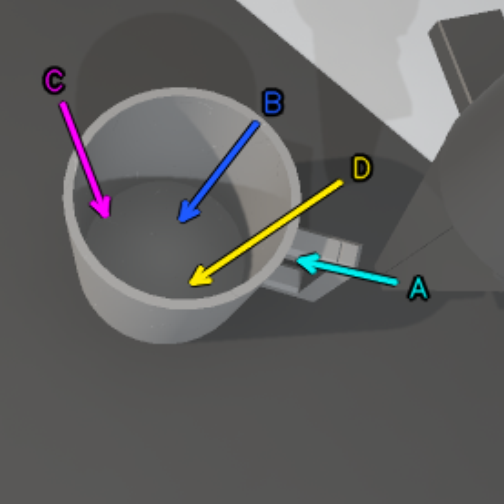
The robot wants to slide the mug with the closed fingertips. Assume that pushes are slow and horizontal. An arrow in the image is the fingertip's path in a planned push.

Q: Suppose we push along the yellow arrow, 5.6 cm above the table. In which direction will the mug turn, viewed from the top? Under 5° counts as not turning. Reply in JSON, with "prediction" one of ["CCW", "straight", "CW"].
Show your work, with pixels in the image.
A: The push goes from [340, 182] to [193, 282].
In the image, it goes mostly left.
The center of mass is at [182, 239]. Projected to the push's height, it's at [188, 223].
The push's line passes below the center of mass.
Pushing left, below the center of mass, turns it clockwise.
Answer: {"prediction": "CW"}
